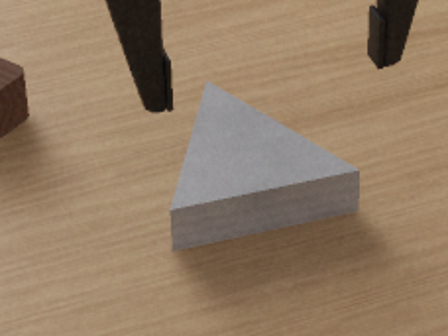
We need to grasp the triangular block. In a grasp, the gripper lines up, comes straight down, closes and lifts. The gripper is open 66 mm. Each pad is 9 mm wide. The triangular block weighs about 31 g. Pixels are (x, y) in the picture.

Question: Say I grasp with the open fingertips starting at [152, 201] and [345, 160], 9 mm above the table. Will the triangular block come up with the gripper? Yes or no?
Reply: Yes
